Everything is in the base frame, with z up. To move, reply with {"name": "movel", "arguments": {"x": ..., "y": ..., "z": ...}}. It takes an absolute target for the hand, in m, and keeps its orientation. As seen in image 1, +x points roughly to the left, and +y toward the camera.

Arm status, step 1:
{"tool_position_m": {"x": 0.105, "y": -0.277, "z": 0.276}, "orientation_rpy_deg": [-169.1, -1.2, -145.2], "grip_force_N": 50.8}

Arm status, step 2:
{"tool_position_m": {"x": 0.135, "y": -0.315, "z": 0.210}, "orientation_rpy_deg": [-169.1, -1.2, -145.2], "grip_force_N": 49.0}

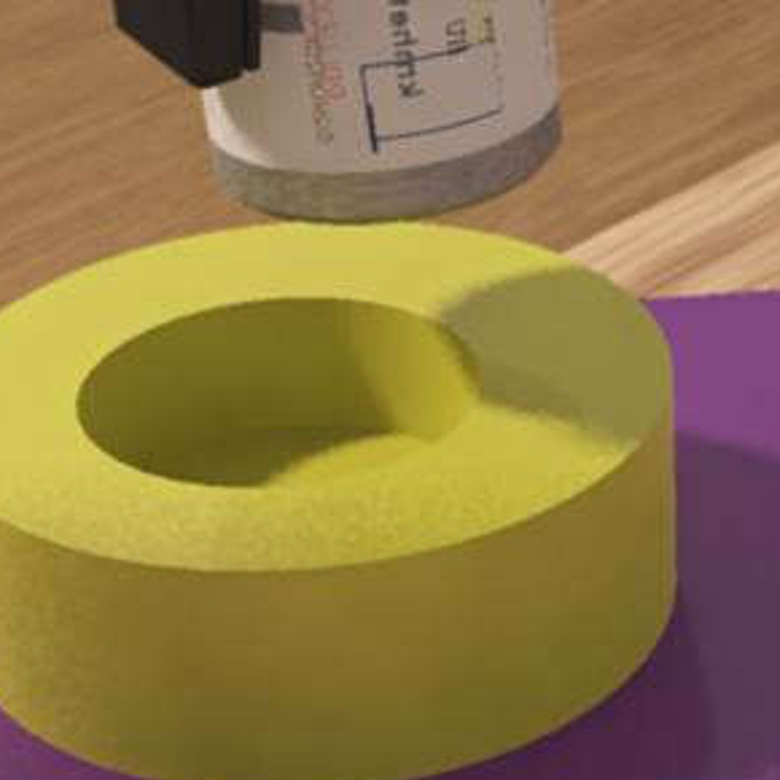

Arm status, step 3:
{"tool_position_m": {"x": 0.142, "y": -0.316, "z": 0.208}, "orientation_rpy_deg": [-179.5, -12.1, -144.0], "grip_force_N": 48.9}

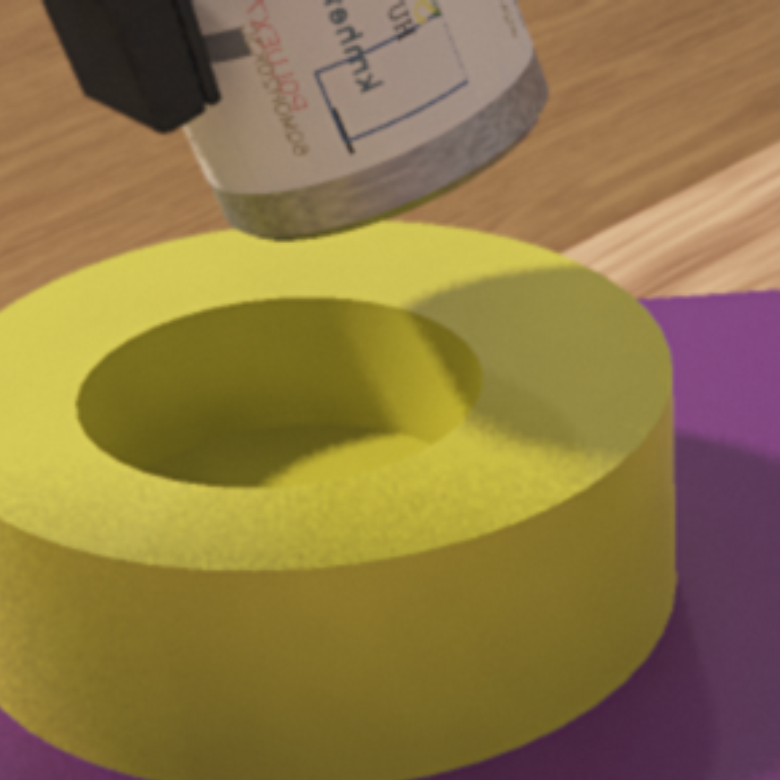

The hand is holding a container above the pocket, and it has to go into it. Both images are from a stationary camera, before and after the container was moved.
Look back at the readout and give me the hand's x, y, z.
{"x": 0.142, "y": -0.316, "z": 0.208}

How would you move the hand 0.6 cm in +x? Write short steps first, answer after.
Now at {"x": 0.142, "y": -0.316, "z": 0.208}
Move by {"x": 0.006, "y": 0.000, "z": 0.000}
x: 0.142 + 0.006 = 0.148
y: -0.316 + 0.000 = -0.316
z: 0.208 + 0.000 = 0.208
=> {"name": "movel", "arguments": {"x": 0.148, "y": -0.316, "z": 0.208}}

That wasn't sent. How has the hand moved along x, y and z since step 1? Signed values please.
{"x": 0.037, "y": -0.039, "z": -0.068}
